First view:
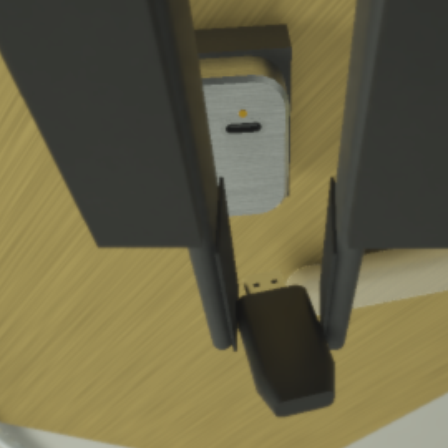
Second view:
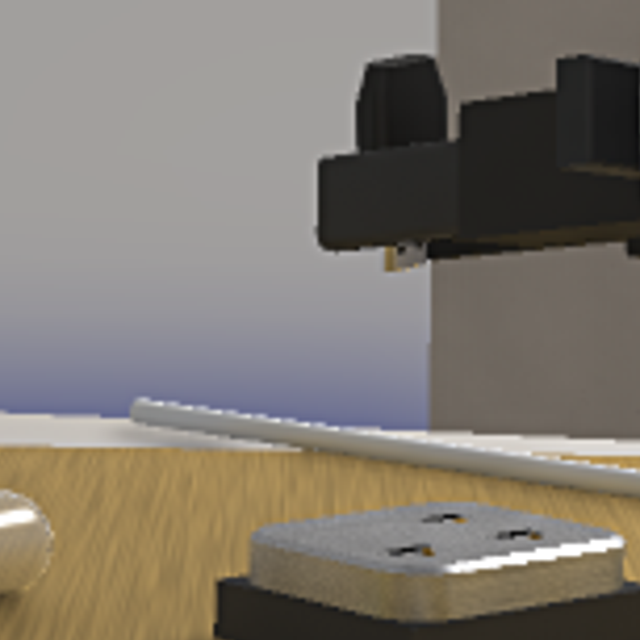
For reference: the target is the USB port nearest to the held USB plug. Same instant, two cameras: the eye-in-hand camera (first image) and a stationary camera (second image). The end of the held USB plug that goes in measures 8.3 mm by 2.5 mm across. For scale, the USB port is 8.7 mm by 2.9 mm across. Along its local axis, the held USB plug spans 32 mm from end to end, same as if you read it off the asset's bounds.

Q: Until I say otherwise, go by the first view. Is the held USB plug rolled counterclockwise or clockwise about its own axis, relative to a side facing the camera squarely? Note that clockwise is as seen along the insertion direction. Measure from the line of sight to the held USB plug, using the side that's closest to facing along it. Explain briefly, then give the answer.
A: Across its leading end, its midline runs from [242, 279] to [281, 272]
Square to the camera, that would run from [242, 282] to [280, 269]
So it's rolled about 11° clockwise
So: Clockwise

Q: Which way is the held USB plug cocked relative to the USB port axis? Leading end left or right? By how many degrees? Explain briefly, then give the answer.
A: Leading end at [261, 275]
30 mm back along its center line: [301, 395]
If it were straight, that would be at [278, 406]
The difference has a component of 24.2 px right
At about 5.61 px/mm, that's 24.2 / 5.61 = 4.3 mm
Its rear end leans asin(4.3 / 30) = 8° that way, so its leading end points left
So: 8° left

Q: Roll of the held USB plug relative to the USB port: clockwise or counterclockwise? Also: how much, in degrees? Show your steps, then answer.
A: Across its leading end, its midline runs from [242, 279] to [281, 272]
Matched to the USB port, that would run from [242, 279] to [281, 272]
So it's rolled about 0°
So: 0°

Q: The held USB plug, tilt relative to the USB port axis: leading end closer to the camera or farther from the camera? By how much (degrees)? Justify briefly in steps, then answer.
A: Leading end at [261, 275]
30 mm back along its center line: [301, 395]
If it were straight, that would be at [278, 406]
The difference has a component of 6.1 px closer to the camera
At about 2.57 px/mm, that's 6.1 / 2.57 = 2.4 mm
Its rear end leans asin(2.4 / 30) = 5° that way, so its leading end points farther from the camera
So: 5° farther

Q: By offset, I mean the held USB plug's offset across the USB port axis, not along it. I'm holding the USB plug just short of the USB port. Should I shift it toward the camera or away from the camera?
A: I should shift it toward the camera.

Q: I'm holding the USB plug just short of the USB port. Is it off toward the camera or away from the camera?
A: It's off away from the camera.

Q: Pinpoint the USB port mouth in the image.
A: [243, 127]

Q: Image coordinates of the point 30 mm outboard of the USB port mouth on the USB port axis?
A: [255, 220]

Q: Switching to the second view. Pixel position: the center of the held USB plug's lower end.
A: [405, 267]

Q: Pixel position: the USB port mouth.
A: [409, 550]

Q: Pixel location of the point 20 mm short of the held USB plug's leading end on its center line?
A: [402, 139]

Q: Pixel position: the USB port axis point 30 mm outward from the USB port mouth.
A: [413, 356]

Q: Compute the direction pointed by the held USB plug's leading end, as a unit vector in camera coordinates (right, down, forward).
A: [0.03, 0.95, 0.30]

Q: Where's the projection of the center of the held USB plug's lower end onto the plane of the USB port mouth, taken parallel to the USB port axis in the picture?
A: [399, 547]

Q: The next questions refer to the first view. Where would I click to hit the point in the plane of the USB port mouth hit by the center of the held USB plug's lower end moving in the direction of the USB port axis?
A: [243, 135]

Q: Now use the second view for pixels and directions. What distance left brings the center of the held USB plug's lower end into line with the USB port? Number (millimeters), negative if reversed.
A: -1.5

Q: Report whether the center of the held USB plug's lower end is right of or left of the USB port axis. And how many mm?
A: 1.5 mm left
